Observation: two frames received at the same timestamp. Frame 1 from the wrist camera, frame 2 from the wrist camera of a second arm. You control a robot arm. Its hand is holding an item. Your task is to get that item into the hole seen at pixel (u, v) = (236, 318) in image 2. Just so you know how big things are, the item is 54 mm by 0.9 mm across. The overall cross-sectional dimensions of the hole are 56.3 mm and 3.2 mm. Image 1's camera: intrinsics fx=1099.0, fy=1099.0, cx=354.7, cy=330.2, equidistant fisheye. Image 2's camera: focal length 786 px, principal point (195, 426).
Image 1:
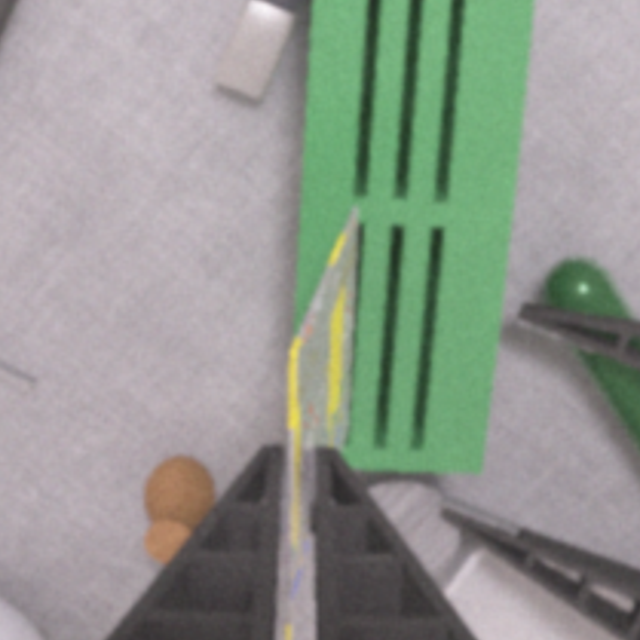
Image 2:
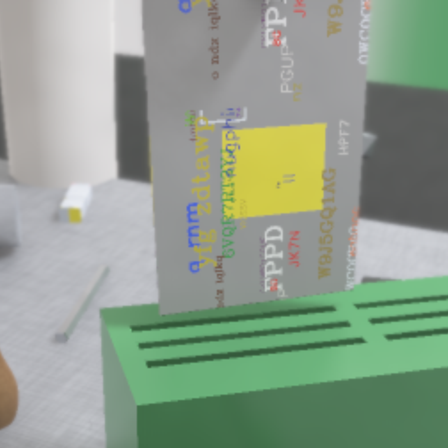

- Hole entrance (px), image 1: (349, 339)
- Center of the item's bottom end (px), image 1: (351, 319)
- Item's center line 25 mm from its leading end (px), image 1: (337, 361)
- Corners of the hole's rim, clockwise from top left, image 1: (351, 222), (365, 223), (348, 447), (335, 446)
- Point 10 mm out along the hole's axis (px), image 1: (351, 354)
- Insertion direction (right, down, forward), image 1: [-0.03, -0.35, 0.94]
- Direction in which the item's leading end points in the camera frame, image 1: [0.11, -0.36, 0.93]
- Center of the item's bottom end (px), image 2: (259, 302)
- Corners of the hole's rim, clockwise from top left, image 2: (130, 326), (332, 305), (337, 310), (132, 331)
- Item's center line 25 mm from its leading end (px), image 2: (259, 205)
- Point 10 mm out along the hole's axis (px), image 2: (238, 282)
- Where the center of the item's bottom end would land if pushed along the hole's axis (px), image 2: (258, 315)
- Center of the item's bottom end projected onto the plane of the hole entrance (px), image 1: (351, 314)
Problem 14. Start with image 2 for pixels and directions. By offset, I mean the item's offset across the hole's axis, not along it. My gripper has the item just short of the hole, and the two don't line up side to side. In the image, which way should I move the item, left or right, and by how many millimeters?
Left, 6 mm
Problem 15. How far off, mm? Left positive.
-6 mm
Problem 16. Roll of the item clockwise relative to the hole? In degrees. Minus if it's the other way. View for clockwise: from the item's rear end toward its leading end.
-1
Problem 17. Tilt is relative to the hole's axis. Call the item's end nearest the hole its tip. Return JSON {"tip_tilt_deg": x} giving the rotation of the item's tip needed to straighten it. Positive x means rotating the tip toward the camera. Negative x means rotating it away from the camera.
{"tip_tilt_deg": -7}
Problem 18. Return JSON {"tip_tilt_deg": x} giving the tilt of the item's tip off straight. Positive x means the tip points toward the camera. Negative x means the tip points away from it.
{"tip_tilt_deg": 7}
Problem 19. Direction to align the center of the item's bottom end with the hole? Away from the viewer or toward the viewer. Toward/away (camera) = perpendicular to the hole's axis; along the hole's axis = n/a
Toward
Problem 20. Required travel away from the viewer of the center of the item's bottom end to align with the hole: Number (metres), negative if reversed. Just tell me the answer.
-0.002
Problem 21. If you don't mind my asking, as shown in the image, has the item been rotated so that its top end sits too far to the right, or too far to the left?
Its top end sits 4° too far to the left.
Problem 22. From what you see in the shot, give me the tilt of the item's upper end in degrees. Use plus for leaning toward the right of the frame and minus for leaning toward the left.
-4°
